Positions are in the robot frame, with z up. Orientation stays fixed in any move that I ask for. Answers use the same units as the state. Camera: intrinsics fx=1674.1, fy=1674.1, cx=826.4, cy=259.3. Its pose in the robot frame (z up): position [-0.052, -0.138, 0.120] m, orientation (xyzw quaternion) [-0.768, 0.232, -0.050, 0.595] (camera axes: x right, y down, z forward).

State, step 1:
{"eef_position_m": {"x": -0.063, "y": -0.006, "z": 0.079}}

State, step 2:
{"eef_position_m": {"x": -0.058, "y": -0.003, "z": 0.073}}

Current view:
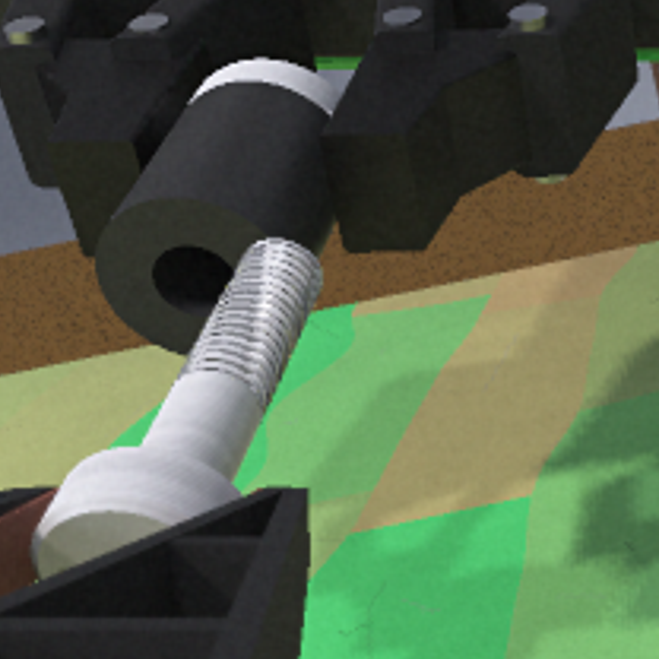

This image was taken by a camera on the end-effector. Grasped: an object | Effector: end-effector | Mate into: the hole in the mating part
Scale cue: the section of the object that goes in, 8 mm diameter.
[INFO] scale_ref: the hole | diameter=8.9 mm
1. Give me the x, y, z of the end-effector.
{"x": -0.058, "y": -0.003, "z": 0.073}
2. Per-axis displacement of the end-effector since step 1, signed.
{"x": 0.005, "y": 0.003, "z": -0.006}
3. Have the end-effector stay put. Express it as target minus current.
{"x": 0.000, "y": 0.000, "z": 0.000}
